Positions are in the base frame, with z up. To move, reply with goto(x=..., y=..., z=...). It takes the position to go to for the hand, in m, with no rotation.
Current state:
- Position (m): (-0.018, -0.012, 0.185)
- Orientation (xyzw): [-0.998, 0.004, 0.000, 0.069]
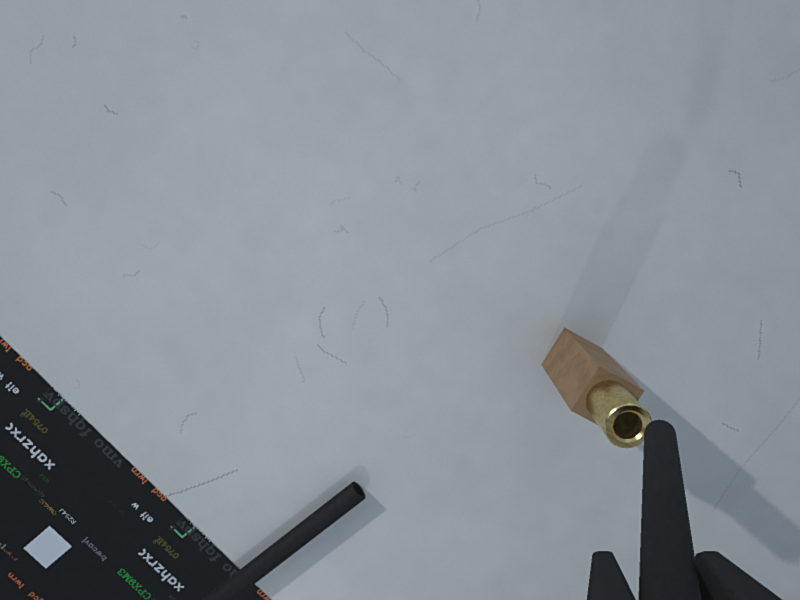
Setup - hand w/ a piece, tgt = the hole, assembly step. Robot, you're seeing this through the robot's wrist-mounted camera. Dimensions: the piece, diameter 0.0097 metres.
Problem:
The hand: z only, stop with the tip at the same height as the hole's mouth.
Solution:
goto(x=-0.018, y=-0.012, z=0.174)
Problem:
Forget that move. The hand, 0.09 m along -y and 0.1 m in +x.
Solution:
goto(x=0.082, y=-0.102, z=0.185)
